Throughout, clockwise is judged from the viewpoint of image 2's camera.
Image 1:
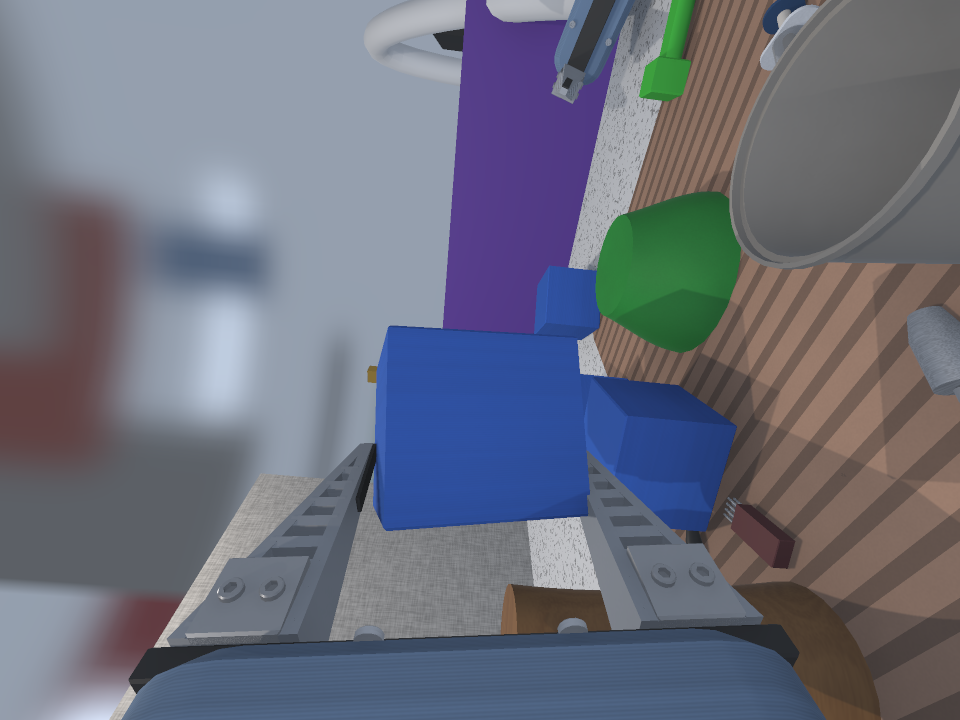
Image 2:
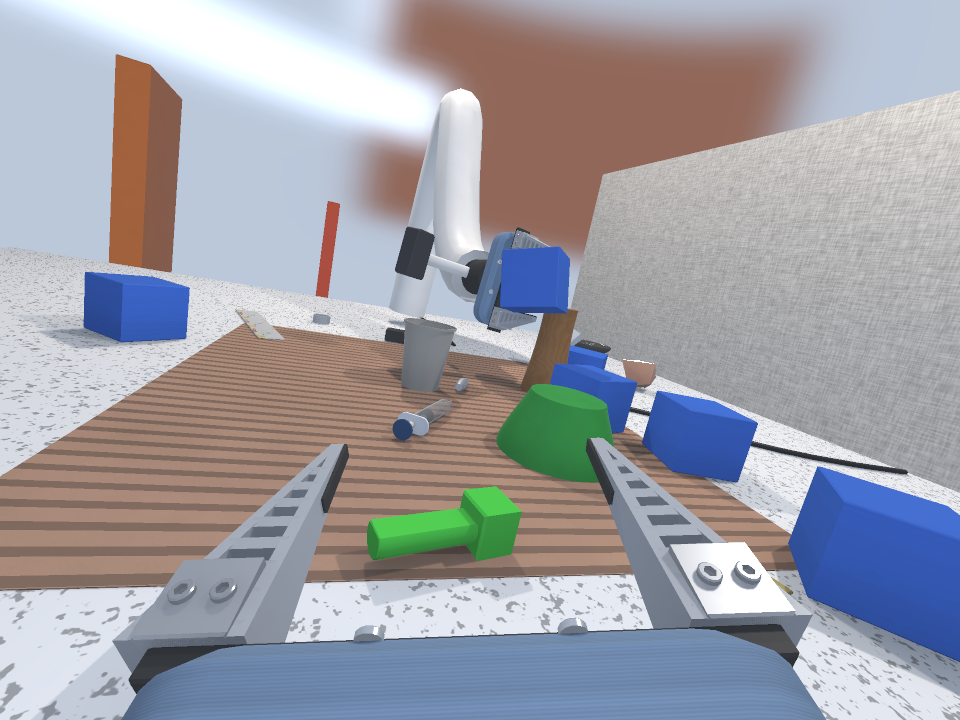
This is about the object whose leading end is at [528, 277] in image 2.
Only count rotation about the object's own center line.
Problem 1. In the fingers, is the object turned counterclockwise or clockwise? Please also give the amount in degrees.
15 deg counterclockwise
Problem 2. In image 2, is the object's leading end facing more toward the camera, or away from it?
Toward
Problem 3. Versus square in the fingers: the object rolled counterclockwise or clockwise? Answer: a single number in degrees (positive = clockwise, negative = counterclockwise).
-15
